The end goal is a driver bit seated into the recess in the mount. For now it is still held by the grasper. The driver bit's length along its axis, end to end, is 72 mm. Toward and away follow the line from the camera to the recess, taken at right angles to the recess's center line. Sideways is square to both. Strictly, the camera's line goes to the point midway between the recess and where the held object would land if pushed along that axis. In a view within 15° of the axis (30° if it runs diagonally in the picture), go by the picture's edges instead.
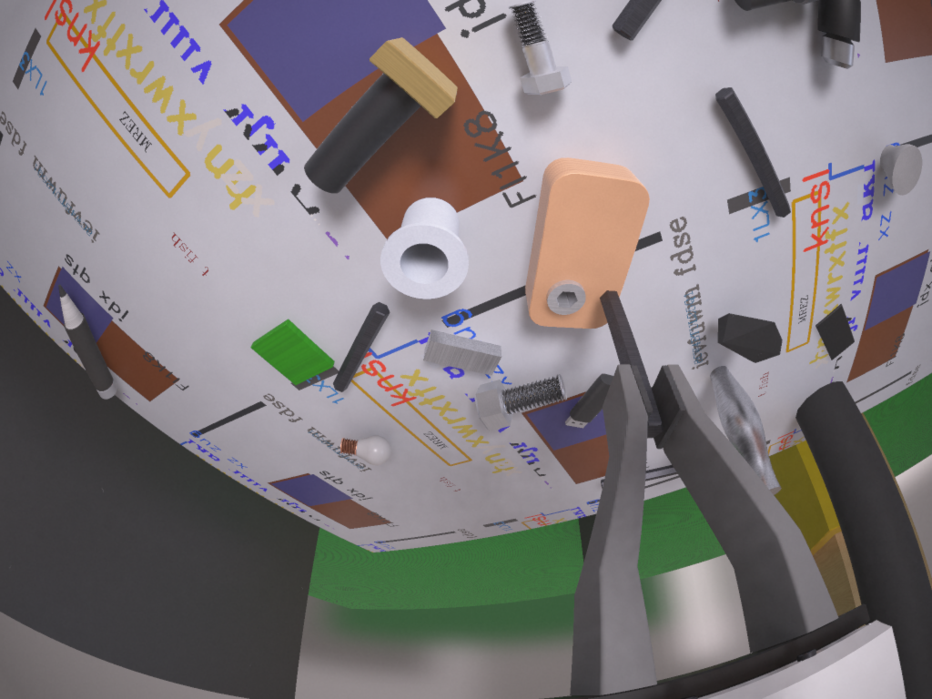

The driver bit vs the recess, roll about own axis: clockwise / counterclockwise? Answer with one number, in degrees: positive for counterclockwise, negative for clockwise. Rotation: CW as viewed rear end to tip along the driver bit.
3

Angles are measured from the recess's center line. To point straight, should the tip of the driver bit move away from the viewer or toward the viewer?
toward

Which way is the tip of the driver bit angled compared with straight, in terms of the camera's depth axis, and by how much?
Away from the camera, 2°

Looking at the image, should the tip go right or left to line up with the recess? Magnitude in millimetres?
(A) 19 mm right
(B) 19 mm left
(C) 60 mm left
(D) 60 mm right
B

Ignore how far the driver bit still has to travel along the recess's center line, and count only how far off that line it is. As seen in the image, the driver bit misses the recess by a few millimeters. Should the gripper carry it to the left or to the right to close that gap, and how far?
To the left, 19 mm

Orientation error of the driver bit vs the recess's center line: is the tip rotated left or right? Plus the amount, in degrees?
2° right
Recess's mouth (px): (566, 299)
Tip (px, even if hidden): (609, 297)
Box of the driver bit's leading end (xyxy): [600, 290, 617, 304]
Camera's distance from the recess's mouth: 18.4 cm
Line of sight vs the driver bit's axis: 39°
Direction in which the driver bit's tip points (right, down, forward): [0.05, -0.69, 0.72]

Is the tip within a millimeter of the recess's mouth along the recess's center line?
Yes
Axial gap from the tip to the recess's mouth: 0 mm
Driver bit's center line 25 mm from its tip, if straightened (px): (624, 335)
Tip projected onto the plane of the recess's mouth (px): (609, 297)
